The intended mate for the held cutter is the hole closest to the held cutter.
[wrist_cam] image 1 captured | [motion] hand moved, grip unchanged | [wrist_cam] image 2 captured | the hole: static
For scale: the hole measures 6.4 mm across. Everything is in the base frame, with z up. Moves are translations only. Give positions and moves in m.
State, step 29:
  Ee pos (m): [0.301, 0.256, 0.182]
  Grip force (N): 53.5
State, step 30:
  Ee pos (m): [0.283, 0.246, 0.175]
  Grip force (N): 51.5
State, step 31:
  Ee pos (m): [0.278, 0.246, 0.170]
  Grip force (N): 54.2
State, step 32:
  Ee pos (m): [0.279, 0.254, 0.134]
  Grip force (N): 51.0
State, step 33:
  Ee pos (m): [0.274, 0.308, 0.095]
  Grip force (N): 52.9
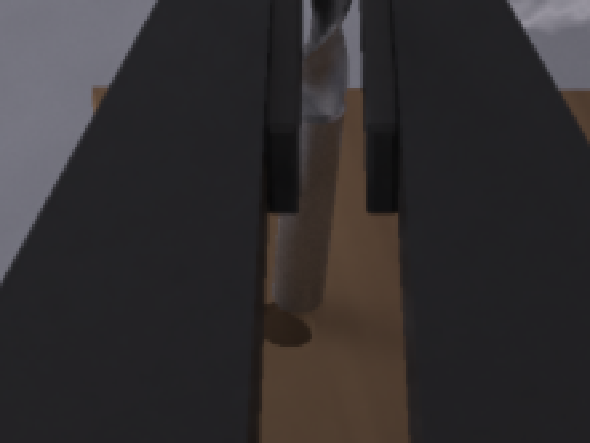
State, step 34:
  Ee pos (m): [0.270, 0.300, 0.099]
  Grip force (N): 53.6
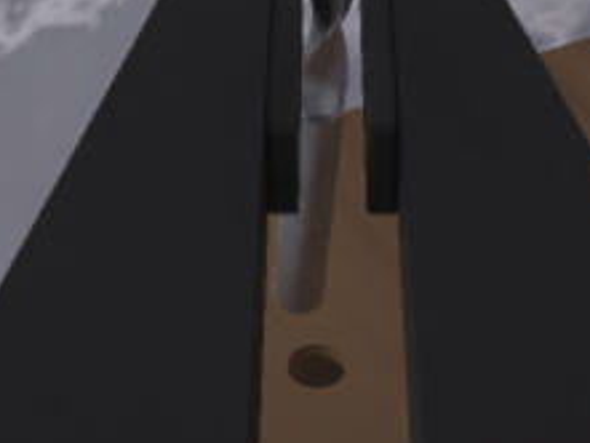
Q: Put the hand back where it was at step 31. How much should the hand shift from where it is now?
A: [0.008, -0.054, 0.071]
